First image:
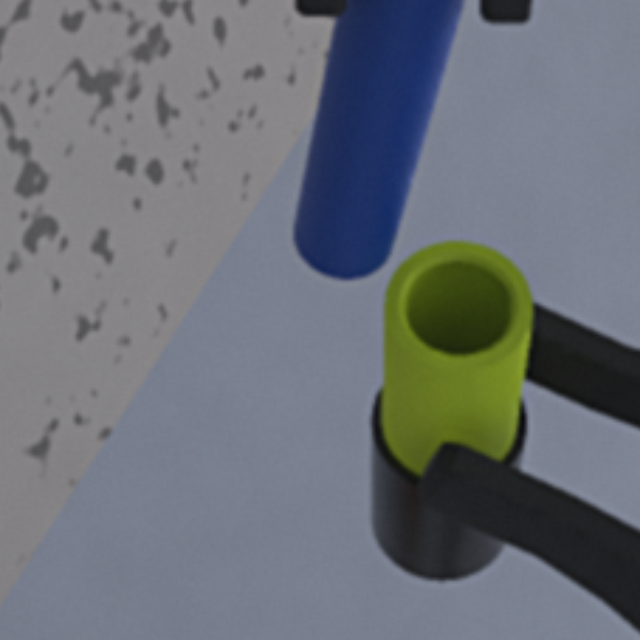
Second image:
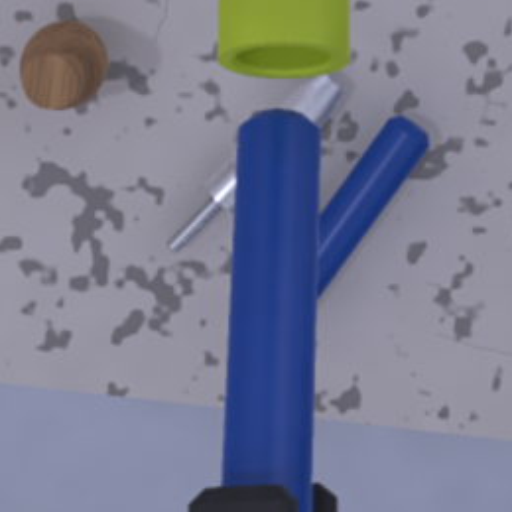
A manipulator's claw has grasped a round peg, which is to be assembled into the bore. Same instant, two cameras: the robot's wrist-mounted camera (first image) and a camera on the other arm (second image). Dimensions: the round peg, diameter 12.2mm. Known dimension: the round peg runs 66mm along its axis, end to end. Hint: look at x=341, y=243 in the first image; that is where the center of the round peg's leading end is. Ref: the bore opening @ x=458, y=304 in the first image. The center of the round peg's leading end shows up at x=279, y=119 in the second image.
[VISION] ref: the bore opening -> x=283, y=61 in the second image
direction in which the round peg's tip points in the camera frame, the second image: [0.03, -0.94, 0.34]
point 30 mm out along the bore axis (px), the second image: x=283, y=280
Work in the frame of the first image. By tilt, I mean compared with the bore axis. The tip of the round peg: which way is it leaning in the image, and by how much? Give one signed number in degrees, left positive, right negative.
8°
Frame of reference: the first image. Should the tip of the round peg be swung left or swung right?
It should be swung right.
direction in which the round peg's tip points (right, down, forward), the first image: [-0.17, 0.48, 0.86]
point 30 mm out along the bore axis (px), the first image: x=469, y=167
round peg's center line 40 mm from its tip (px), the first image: x=389, y=48
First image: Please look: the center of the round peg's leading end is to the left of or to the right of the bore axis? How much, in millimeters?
left, 14.3 mm
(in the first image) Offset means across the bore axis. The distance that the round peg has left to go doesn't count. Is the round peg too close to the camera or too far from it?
Too far
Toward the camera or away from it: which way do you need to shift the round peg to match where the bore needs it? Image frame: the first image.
Toward
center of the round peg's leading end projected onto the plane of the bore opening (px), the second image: x=279, y=90
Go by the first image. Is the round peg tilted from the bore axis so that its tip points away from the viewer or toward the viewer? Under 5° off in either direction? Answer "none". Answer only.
none
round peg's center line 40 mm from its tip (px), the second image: x=270, y=391
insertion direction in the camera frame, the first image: [-0.04, 0.50, 0.87]
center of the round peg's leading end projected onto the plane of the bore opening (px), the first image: x=342, y=261
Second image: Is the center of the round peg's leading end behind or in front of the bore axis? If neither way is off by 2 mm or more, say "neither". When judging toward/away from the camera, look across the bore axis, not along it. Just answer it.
behind
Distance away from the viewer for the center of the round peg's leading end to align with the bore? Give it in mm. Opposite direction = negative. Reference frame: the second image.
-15.3
